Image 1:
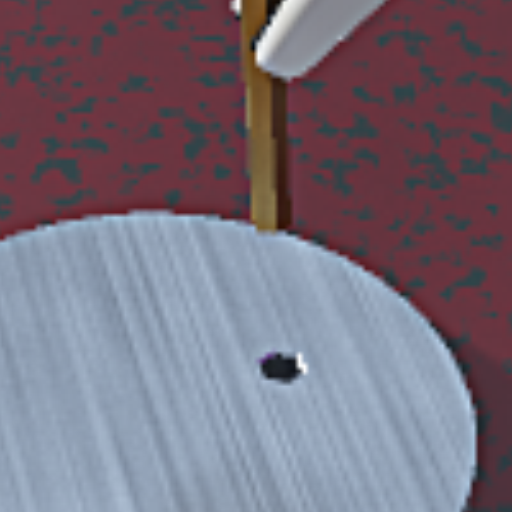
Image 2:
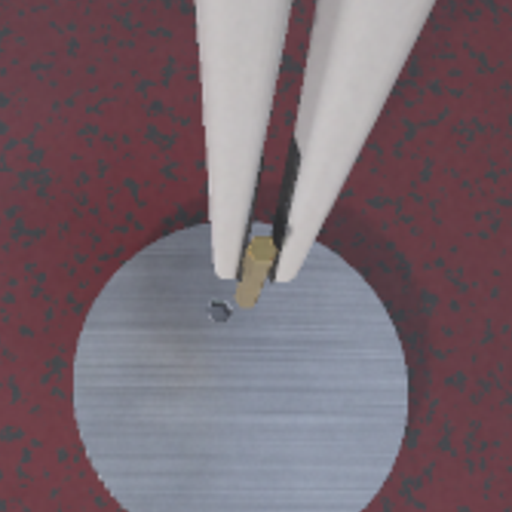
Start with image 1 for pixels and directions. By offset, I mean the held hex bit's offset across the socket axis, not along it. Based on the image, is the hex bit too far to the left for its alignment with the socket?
Yes

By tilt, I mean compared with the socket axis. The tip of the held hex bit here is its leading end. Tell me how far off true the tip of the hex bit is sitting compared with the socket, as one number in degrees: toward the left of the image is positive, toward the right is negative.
-5.6°

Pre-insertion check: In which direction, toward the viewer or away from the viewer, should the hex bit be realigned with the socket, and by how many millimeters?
Away from the viewer, 2 mm

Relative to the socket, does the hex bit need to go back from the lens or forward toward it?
Back from the lens, 2 mm.

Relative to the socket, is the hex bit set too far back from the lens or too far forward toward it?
Too far forward toward the lens, 2 mm.

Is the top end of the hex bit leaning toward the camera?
No

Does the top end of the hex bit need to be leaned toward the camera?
Yes

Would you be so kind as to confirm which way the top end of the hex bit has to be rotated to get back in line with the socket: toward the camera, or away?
Toward
